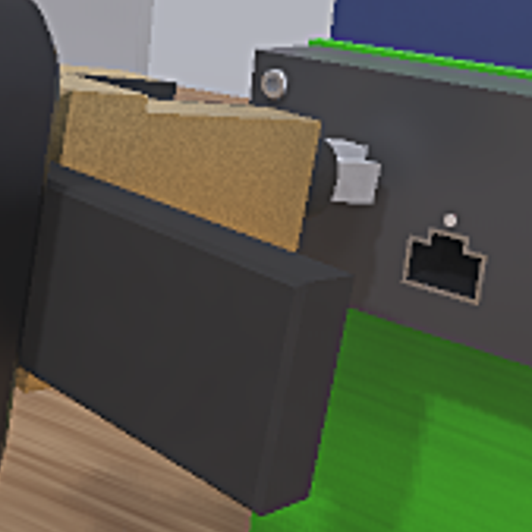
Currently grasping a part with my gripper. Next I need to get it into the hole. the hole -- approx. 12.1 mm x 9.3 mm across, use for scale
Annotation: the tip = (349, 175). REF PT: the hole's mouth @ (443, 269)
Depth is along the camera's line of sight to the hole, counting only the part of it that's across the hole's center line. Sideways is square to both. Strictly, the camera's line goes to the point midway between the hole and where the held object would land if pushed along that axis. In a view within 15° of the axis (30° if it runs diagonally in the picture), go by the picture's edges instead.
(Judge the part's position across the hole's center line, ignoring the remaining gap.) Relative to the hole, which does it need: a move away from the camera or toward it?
toward
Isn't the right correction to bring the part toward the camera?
Yes
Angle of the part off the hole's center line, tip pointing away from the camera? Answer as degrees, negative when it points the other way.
-3
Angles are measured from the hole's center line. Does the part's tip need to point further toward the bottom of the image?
No
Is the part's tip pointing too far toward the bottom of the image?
Yes
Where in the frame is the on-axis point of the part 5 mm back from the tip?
(332, 174)
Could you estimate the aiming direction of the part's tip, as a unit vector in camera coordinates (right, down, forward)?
[0.70, 0.04, 0.71]
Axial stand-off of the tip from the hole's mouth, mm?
4.6 mm
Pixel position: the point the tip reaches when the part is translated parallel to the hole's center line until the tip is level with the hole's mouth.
(361, 171)
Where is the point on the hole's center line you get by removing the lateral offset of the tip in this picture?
(432, 275)
